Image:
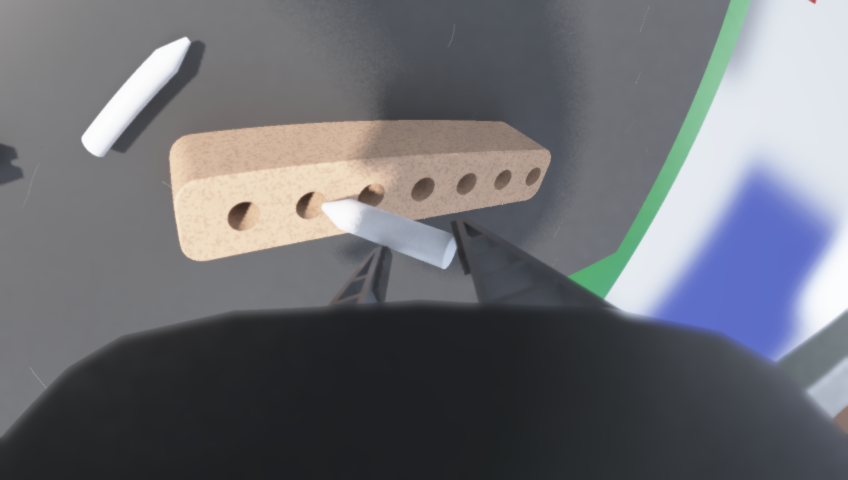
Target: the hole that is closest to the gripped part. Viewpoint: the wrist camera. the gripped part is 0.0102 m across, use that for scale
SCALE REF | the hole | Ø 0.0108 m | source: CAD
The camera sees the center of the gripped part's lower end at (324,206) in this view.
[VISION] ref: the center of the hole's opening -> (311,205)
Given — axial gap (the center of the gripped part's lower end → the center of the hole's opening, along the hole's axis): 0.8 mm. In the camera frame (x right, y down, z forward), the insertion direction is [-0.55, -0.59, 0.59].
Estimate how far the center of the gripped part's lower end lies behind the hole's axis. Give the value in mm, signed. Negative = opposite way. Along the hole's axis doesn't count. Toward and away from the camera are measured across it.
+2.8
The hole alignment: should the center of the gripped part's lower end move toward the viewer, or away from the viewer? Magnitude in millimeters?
toward, 2.8 mm
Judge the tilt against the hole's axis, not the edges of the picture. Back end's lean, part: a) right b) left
a
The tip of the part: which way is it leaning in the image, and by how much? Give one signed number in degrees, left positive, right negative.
28°
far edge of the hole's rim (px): (318,215)
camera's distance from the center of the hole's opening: 13.0 cm
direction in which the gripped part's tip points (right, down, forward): [-0.89, -0.32, 0.33]
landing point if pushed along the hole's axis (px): (323,205)
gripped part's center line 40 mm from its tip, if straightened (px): (382,287)
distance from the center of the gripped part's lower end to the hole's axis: 4.5 mm
